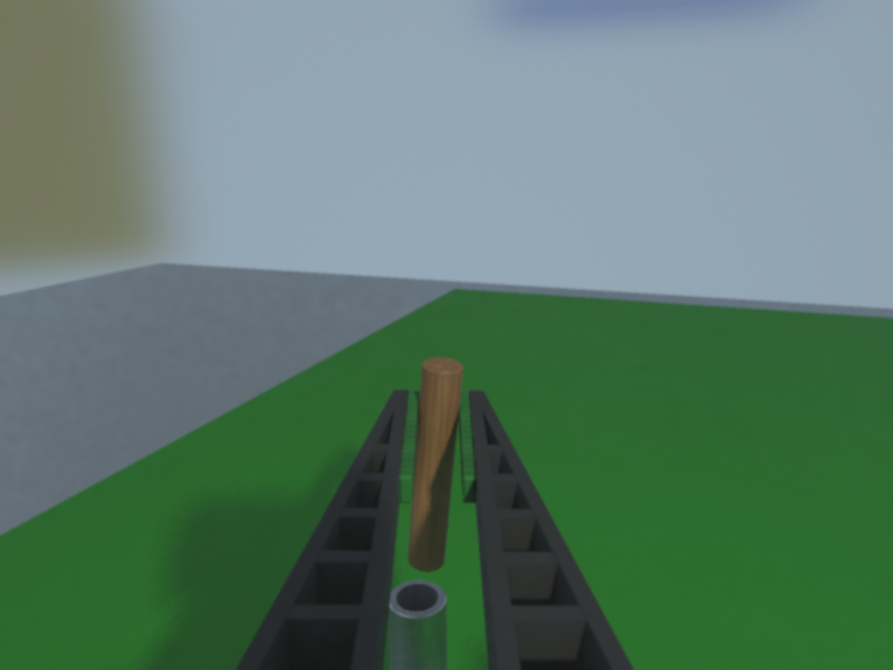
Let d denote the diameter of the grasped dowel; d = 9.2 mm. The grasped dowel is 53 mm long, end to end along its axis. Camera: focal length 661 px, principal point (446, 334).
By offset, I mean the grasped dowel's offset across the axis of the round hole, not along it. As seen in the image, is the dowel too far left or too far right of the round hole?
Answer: Too far right

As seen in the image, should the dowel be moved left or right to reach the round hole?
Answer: Left

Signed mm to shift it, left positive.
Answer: 2.4 mm

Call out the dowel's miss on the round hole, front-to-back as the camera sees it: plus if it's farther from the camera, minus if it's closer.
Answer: +1.6 mm

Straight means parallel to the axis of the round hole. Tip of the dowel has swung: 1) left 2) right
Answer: 1

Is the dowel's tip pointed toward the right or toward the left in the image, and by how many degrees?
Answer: Toward the left, 5°

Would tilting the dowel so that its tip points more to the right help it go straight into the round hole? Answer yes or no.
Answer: yes

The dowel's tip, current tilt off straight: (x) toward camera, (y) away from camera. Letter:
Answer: y
